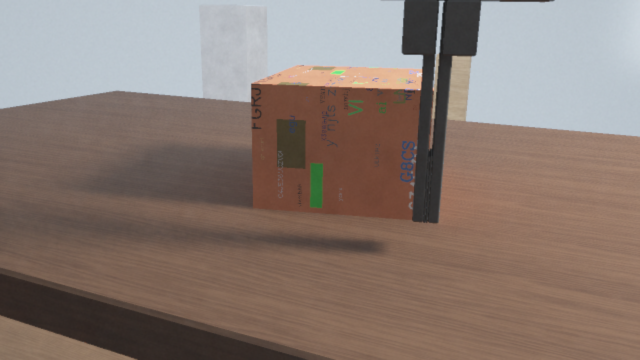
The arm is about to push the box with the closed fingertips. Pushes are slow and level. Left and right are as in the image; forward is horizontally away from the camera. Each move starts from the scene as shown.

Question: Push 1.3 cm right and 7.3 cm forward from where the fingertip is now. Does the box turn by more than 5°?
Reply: Yes.

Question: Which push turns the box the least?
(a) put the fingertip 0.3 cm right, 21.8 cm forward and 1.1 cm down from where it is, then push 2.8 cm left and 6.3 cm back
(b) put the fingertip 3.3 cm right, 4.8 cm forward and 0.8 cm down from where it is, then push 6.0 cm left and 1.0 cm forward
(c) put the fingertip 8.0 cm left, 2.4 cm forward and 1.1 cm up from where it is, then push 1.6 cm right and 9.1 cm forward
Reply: (a)

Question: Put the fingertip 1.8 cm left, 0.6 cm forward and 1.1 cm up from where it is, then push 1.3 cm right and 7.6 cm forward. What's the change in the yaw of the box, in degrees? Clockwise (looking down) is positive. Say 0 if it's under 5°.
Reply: -11

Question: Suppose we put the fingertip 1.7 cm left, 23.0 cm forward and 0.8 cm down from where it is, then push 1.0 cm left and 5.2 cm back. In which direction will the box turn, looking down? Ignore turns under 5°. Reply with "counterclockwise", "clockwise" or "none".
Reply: none

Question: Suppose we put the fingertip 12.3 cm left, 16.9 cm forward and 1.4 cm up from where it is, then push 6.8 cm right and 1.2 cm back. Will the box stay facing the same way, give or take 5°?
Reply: No.

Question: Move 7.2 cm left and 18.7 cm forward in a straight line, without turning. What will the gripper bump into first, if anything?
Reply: The box

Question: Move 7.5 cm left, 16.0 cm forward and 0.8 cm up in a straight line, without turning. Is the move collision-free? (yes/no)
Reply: no

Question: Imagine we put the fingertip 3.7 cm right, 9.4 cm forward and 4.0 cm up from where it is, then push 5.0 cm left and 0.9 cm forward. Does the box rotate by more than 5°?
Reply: Yes

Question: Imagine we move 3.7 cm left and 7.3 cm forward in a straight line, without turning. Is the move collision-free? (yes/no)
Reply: no

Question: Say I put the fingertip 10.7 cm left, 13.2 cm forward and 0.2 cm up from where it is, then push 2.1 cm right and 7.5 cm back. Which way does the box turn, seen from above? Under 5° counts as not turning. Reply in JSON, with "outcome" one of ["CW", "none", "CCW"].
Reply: {"outcome": "CCW"}

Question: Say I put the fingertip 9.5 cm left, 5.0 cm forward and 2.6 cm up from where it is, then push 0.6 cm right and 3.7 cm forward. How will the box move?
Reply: It slides, and turns clockwise by about 10° (seen from above).

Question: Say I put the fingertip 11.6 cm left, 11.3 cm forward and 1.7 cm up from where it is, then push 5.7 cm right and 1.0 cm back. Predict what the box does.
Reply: It slides, and turns counterclockwise by about 15° (seen from above).

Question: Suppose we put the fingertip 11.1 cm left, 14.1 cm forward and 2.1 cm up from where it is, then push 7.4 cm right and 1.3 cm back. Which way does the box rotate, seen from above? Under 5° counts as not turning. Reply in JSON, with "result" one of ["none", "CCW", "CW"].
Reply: {"result": "none"}

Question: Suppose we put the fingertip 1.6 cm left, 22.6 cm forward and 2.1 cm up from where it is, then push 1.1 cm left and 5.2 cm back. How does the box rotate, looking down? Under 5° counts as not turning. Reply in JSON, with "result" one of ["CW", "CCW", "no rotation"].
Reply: {"result": "no rotation"}
